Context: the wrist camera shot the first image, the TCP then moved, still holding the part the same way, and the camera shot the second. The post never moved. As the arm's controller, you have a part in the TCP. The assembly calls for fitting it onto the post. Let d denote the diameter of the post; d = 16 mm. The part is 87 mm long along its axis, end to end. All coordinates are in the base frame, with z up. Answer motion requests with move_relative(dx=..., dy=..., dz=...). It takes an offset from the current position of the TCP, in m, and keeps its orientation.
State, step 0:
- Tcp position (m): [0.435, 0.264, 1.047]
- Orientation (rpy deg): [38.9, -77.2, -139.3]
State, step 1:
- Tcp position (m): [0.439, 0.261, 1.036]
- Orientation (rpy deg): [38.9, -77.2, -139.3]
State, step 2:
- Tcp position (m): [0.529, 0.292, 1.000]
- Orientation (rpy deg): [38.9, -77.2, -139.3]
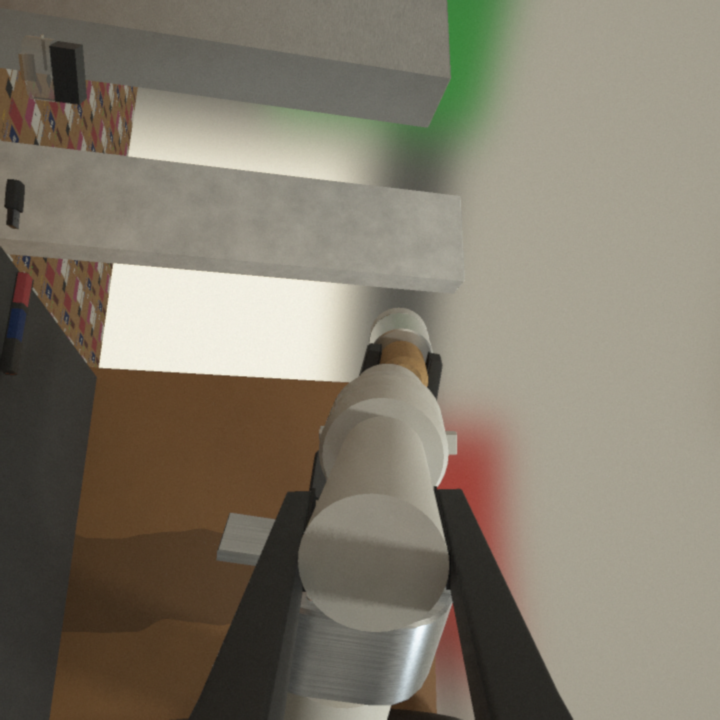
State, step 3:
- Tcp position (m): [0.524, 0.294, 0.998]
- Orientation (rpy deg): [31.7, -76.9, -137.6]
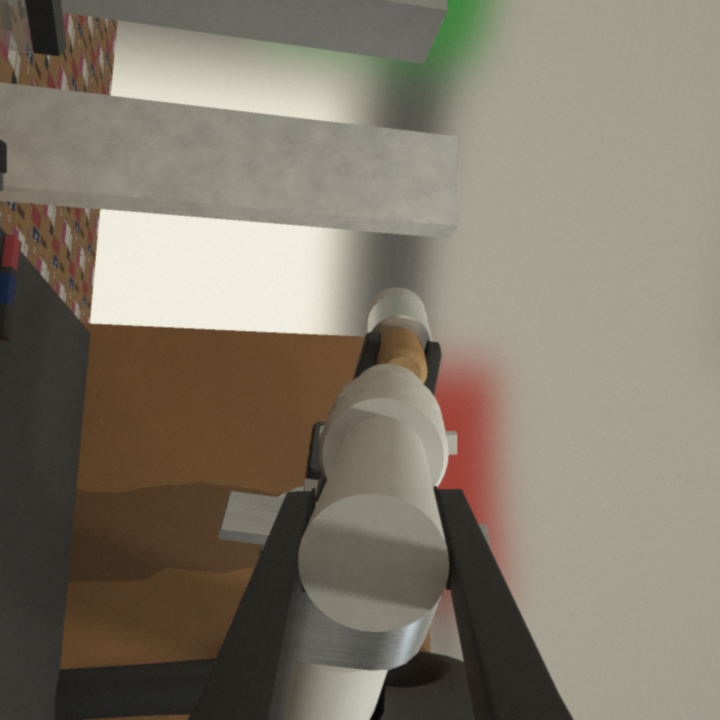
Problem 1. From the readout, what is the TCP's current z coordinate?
0.998 m
